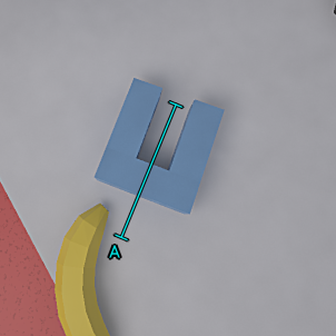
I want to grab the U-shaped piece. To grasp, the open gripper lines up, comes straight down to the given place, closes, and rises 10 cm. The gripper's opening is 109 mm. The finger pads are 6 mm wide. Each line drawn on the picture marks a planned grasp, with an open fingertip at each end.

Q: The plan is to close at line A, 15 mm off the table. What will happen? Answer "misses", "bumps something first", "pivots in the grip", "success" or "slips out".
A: success
